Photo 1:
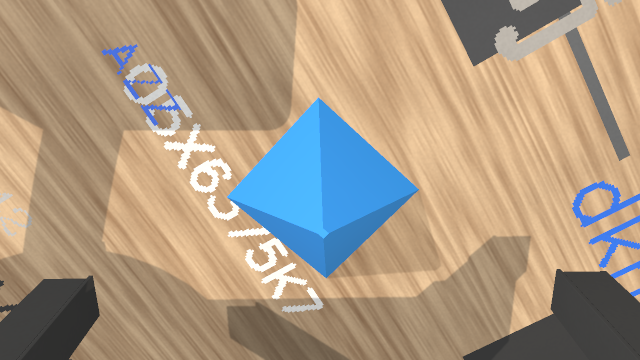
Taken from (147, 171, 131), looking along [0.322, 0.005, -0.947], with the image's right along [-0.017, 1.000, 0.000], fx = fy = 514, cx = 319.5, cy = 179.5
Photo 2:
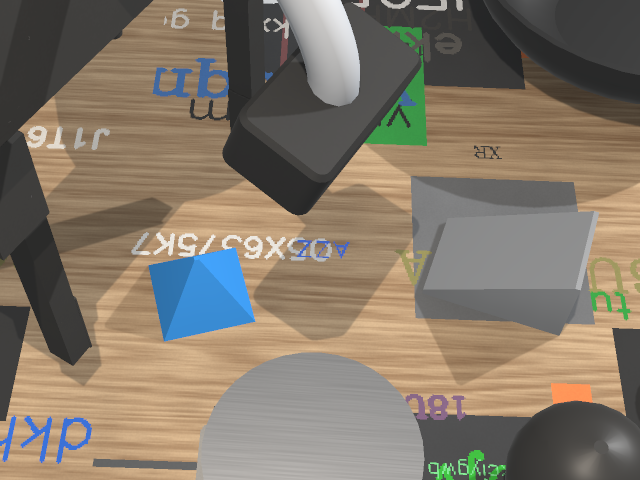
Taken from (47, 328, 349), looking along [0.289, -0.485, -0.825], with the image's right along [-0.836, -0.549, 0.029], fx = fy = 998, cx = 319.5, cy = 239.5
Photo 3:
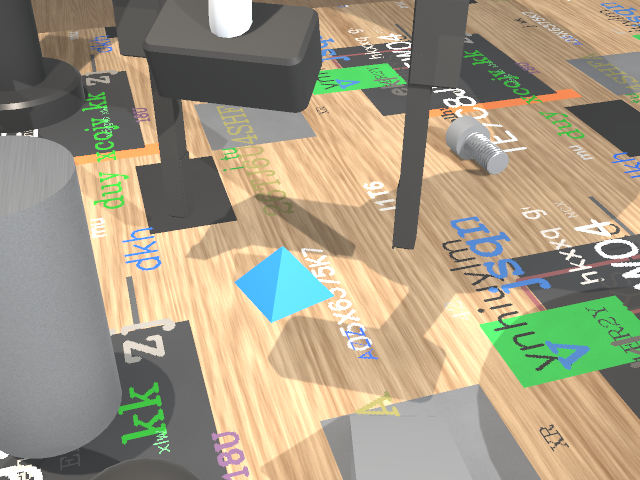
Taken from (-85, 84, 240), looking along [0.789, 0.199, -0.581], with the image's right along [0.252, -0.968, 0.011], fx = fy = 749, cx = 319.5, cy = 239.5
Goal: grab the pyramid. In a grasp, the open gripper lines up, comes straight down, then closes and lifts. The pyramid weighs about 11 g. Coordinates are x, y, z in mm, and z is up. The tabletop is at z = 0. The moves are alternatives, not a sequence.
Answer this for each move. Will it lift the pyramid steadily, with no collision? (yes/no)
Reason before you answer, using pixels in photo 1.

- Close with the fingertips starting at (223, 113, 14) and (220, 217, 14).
Open fingertips: (93, 307) and (490, 302)
Their height above the table: 14 mm
Way in: clear.
Between the pads: nothing. They close 8 mm to the side of it.
Answer: no

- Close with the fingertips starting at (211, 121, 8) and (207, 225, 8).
Open fingertips: (127, 255) and (520, 249)
Their height above the table: 8 mm
Way in: clear.
The fingers overlap it by 10 mm from their tips.
They meet a corner or a slope.
That's too steep for friction to hold.
Answer: no
